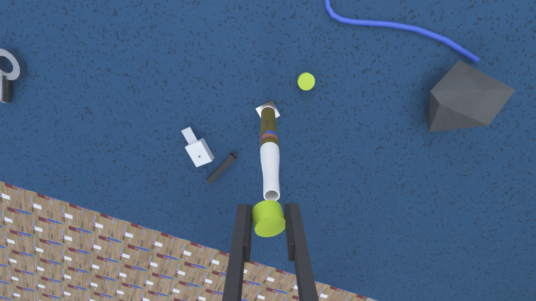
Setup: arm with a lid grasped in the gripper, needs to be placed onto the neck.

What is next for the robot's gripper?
Tilt the lid's rear end 10° left and 5° towards the camera, pivoting on its leading end. Shift the lid 3.3 mm right and 2.0 mm away from the camera. Then push it straight on.
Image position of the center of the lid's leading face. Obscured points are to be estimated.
(266, 210)
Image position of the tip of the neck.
(271, 195)
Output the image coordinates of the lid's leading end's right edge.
(281, 207)
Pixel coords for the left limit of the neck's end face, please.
(263, 196)
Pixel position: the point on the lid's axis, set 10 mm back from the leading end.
(270, 225)
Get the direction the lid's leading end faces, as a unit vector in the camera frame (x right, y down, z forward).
[-0.20, -0.57, 0.80]
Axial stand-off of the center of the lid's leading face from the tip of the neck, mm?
13.6 mm
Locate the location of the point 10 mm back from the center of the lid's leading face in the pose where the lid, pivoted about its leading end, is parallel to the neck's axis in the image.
(266, 224)
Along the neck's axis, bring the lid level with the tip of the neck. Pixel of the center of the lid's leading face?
(266, 193)
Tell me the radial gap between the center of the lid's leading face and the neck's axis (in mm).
3.8
